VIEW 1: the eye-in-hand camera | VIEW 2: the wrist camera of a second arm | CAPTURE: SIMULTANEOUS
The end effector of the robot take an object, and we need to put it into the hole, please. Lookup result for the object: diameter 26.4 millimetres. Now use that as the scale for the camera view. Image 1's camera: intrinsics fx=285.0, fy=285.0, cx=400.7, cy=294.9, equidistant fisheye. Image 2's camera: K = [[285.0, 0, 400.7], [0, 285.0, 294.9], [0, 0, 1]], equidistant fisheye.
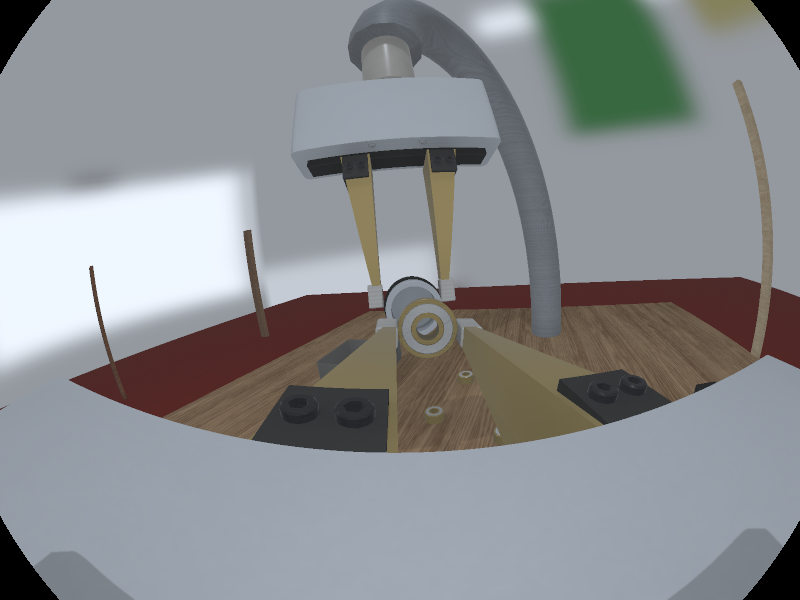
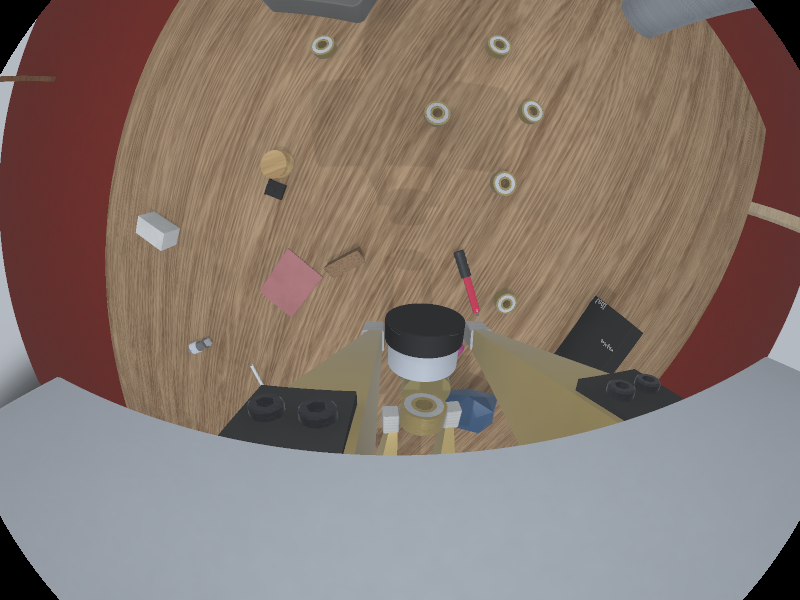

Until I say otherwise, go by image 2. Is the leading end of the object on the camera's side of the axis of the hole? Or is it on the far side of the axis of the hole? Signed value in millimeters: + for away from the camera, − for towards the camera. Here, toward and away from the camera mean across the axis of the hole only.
3.2
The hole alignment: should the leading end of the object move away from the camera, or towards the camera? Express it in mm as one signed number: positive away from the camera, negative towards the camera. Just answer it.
-3.2
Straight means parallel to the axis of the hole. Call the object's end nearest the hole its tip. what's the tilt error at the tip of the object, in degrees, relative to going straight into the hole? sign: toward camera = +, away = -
-4.6°
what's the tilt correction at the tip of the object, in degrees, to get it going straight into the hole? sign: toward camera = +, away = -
+4.6°
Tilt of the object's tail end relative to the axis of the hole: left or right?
Left
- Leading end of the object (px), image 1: [426, 324]
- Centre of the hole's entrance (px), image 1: [414, 309]
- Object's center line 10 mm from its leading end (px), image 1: [427, 328]
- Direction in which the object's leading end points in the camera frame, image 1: [0.04, -0.05, 1.00]
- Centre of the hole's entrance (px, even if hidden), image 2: [422, 362]
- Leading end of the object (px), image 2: [424, 404]
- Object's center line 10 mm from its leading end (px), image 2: [421, 417]
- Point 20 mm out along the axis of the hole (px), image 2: [419, 393]
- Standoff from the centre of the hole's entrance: 30.5 mm
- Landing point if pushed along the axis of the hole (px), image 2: [428, 359]
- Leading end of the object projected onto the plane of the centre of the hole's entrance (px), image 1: [420, 313]
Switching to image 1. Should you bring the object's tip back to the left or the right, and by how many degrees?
The left, 3.8°
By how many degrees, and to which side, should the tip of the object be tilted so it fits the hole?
3.8° to the left
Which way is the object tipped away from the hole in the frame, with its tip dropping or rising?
dropping
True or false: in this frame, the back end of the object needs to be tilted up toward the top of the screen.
False
